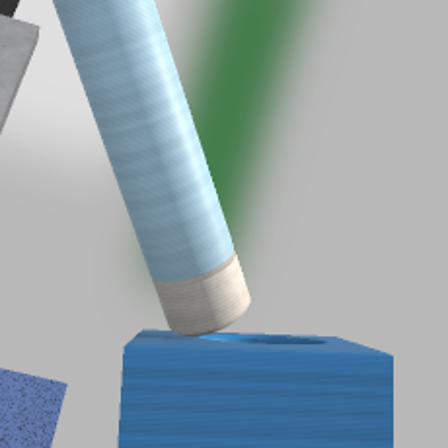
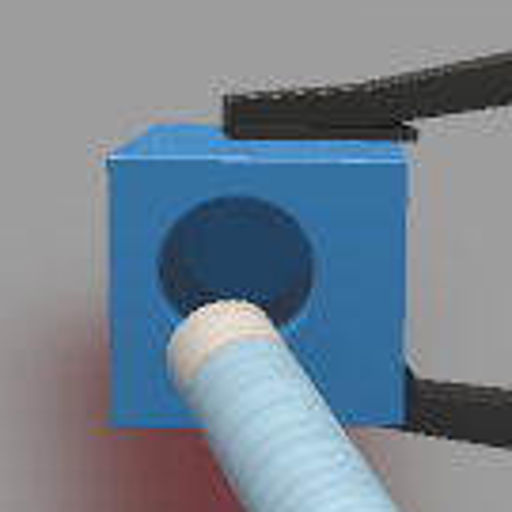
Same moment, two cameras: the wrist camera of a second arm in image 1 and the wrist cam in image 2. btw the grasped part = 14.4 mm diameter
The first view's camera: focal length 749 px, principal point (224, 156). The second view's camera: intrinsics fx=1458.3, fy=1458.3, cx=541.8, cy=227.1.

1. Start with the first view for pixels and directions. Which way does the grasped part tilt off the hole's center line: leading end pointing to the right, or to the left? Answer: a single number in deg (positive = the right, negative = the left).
19
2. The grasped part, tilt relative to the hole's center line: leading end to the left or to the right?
right
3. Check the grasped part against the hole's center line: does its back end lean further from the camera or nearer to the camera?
nearer
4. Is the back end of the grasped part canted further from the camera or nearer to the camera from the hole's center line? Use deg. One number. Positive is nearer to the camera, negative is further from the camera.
25
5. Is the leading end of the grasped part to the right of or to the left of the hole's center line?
left
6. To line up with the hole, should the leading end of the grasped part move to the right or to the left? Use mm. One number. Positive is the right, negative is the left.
8.9
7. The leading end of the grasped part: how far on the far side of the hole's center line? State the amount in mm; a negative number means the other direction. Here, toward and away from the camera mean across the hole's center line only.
1.6
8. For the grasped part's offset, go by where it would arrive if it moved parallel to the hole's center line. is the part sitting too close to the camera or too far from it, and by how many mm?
too far from the camera, 1.6 mm
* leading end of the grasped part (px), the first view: (210, 316)
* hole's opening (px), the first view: (263, 339)
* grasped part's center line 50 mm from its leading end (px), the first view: (112, 26)
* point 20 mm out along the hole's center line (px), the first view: (267, 217)
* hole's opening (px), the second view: (236, 273)
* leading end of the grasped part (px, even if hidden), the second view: (218, 344)
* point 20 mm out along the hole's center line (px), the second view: (226, 303)
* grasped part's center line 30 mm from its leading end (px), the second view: (301, 480)
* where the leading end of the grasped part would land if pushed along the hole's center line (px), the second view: (220, 338)
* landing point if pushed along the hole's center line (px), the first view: (210, 336)
